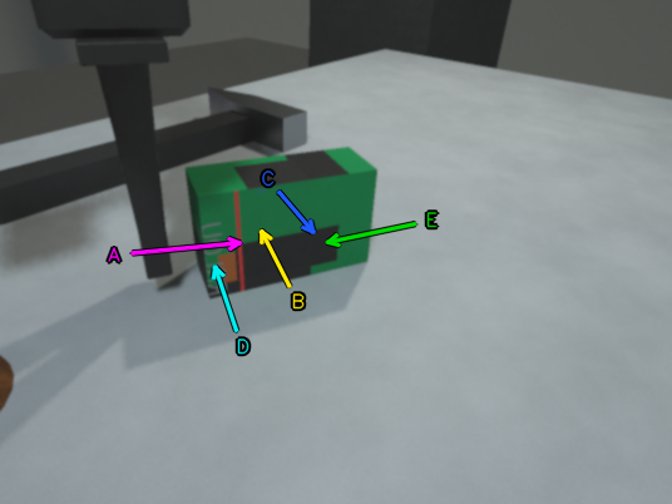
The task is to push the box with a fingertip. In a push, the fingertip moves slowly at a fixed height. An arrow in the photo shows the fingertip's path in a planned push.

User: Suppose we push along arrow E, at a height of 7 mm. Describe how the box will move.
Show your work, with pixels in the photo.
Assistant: The push goes from (414, 224) to (328, 242).
In the photo, it goes mostly left.
The center of mass is at (283, 218). Projected to the push's height, it's at (283, 251).
The push's line passes through the center of mass.
Pushing left, through the center of mass, slides it with almost no turn.
Answer: It slides along with almost no turn.
